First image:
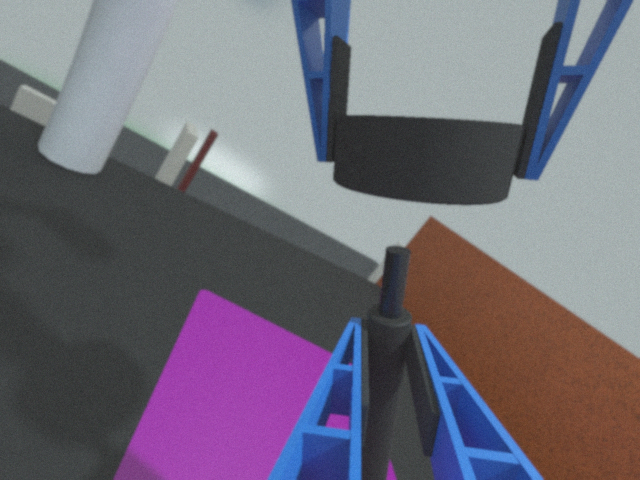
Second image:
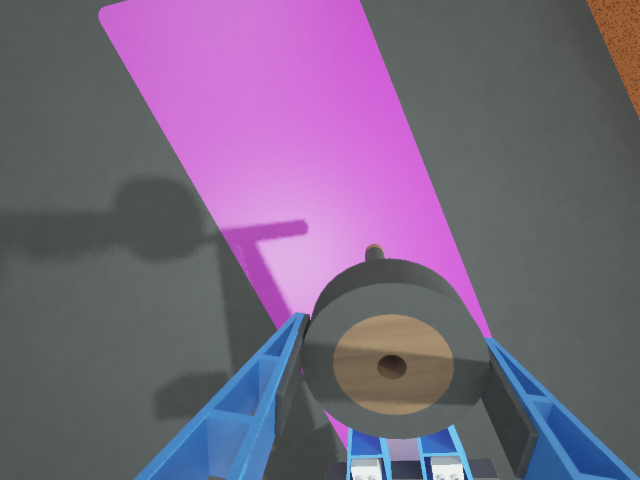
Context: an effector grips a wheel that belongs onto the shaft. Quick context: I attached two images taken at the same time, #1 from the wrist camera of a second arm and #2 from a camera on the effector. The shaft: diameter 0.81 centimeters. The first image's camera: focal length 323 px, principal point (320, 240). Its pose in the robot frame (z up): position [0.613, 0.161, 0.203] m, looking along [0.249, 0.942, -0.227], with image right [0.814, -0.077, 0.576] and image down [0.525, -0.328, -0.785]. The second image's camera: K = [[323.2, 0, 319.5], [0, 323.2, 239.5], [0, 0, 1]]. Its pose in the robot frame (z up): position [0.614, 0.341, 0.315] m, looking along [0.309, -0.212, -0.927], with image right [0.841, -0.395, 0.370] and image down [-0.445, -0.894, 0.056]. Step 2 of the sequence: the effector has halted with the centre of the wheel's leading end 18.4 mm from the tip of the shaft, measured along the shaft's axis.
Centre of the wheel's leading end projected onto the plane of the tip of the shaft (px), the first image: (407, 235)
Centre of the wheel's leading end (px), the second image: (387, 329)

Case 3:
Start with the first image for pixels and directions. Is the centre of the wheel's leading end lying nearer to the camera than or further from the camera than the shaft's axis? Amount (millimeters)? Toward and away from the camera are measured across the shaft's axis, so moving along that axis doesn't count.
Further, 18 mm

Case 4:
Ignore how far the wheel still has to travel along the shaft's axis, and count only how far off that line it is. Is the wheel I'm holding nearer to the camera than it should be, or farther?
It's farther than it should be.
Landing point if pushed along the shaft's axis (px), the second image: (384, 306)
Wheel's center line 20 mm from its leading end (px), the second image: (391, 363)
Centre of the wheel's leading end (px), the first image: (414, 186)
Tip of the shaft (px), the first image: (398, 249)
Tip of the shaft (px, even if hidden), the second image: (379, 341)
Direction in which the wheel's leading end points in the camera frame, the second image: [0.13, -0.29, 0.95]
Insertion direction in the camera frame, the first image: [-0.04, 0.94, 0.33]
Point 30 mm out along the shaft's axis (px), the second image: (381, 389)
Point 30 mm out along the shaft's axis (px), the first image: (410, 155)

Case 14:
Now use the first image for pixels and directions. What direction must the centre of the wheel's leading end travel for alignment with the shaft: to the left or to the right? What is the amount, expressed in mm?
Left, 3 mm
